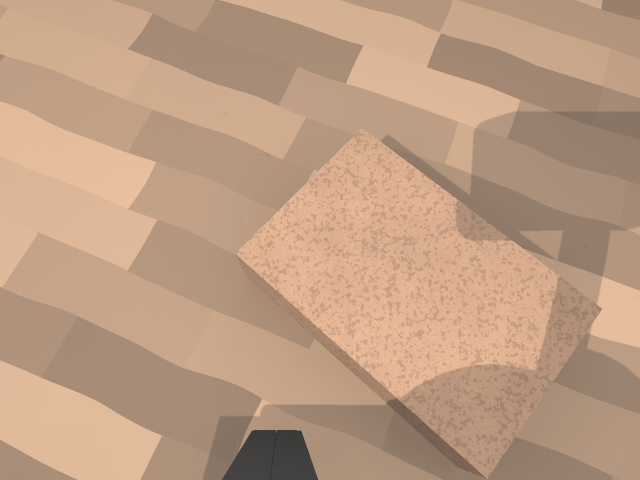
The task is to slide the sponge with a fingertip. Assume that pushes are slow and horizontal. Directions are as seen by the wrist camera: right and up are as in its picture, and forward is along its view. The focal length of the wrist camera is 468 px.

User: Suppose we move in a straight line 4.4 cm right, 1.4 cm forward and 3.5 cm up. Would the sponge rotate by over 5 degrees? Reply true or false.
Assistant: true
